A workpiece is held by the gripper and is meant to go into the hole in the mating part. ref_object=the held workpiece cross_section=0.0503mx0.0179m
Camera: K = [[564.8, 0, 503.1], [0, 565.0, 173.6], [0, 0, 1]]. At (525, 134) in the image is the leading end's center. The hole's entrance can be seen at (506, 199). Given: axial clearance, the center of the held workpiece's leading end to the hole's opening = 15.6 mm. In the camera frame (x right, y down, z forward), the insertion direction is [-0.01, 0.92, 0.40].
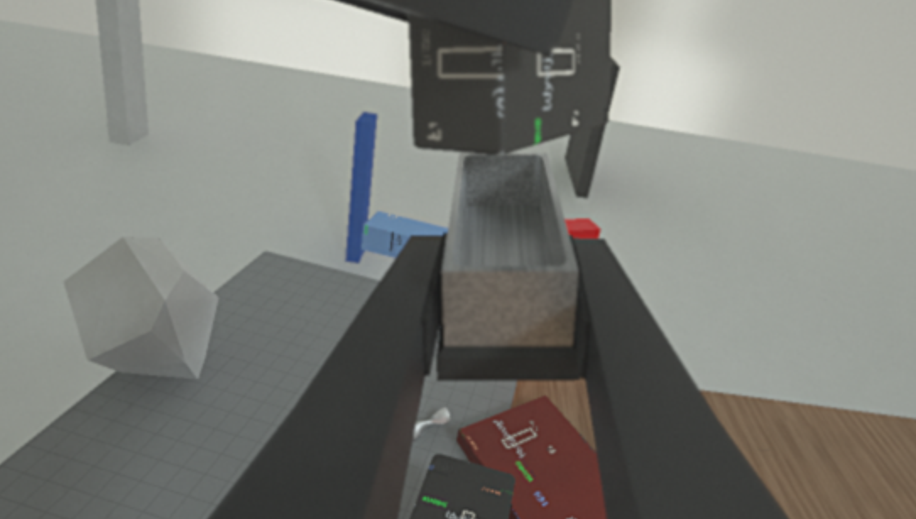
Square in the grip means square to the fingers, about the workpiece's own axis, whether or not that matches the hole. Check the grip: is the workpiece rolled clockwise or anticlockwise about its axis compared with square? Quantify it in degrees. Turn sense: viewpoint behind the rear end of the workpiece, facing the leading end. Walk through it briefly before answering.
Across its leading end, its midline runs from (489, 132) to (564, 136)
Square in the fingers, that would run from (483, 135) to (567, 133)
So it's rolled about 31° clockwise
So: 31° clockwise
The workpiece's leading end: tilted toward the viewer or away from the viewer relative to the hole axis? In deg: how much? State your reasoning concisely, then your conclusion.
If it were straight, the workpiece would be seen about 71° from end-on
It's seen about 83° from end-on
Its rear end leans 83 - 71 = 12° away from the viewer, so its leading end points toward the viewer
So: 12° toward
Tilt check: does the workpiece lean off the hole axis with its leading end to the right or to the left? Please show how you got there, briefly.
Leading end at (525, 134)
10 mm back along its center line: (525, 83)
If it were straight, that would be at (527, 85)
The difference has a component of 1.7 px to the left
At about 5.19 px/mm, that's 1.7 / 5.19 = 0.3 mm
Its rear end leans asin(0.3 / 10) = 2° that way, so its leading end points to the right
So: right
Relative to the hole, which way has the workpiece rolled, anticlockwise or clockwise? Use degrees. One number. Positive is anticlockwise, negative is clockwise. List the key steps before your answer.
Across its leading end, its midline runs from (489, 132) to (564, 136)
Matched to the hole, that would run from (483, 135) to (567, 133)
So it's rolled about 31° clockwise
So: -31
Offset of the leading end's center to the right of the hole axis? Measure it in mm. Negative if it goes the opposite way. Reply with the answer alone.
+3.7
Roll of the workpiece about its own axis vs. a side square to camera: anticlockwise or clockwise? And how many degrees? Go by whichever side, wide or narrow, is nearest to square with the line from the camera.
27° clockwise
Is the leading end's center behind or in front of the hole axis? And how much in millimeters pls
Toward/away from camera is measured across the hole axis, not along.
2.5 mm in front
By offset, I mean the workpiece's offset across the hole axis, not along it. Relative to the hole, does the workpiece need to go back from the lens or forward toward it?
Back from the lens, 2.5 mm.
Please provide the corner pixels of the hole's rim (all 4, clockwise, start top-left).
(464, 154), (542, 154), (568, 266), (451, 266)
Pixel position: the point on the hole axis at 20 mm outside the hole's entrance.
(507, 108)
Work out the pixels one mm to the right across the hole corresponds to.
4.7
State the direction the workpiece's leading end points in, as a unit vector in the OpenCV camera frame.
[0.01, 0.98, 0.19]
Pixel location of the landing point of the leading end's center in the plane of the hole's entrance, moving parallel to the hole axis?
(523, 205)
